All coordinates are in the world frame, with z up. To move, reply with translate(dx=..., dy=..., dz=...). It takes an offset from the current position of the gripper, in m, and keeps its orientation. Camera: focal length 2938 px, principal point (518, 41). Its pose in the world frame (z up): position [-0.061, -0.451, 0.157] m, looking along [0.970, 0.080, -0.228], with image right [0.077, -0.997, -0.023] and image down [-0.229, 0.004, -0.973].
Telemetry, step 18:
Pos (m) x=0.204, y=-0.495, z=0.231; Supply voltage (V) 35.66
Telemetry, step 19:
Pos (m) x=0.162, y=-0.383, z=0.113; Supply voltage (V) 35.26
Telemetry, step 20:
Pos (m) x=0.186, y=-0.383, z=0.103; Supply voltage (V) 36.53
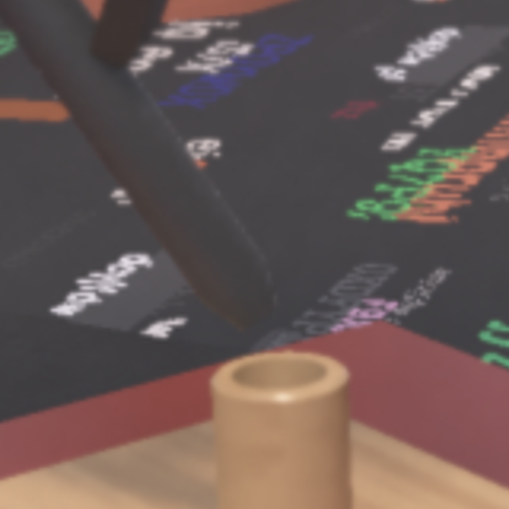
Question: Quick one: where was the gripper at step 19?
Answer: x=0.162, y=-0.383, z=0.113

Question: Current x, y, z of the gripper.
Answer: x=0.186, y=-0.383, z=0.103

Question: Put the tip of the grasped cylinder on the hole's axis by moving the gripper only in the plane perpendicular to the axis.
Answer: translate(dx=-0.009, dy=-0.003, dz=0.000)

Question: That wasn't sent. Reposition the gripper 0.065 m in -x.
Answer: translate(dx=-0.065, dy=0.000, dz=0.000)
